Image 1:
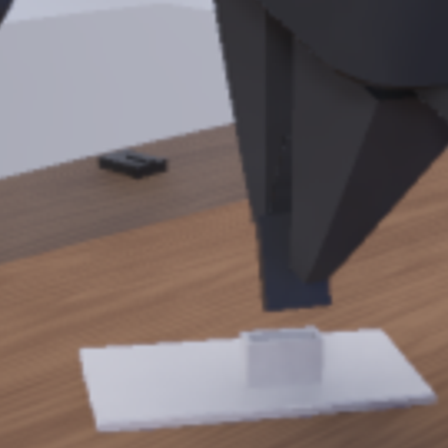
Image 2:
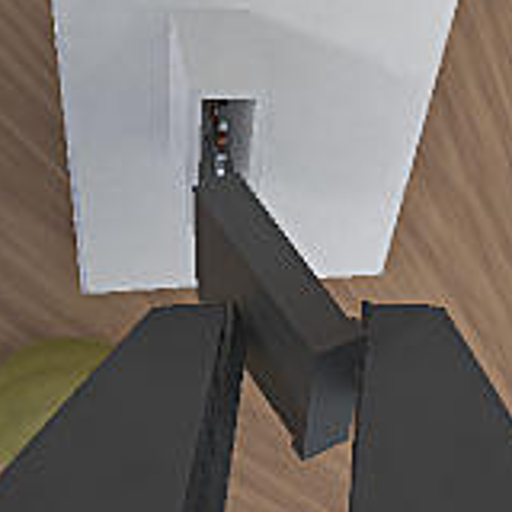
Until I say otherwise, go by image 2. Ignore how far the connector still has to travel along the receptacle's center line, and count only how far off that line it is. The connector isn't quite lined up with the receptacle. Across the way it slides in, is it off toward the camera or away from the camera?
away

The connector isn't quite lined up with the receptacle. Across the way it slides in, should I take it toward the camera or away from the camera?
toward

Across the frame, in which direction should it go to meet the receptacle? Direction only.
right

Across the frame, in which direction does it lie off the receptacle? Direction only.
left

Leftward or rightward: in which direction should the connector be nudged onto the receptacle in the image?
Rightward

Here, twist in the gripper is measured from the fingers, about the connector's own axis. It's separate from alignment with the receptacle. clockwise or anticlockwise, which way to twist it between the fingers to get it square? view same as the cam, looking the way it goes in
anticlockwise

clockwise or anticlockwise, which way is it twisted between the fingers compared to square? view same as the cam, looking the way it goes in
clockwise

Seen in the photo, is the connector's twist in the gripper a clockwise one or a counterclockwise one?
It's a clockwise twist.

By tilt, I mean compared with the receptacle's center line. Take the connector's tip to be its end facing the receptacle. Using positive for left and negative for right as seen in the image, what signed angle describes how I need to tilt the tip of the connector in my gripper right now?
-19°

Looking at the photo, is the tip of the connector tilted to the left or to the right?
To the left.
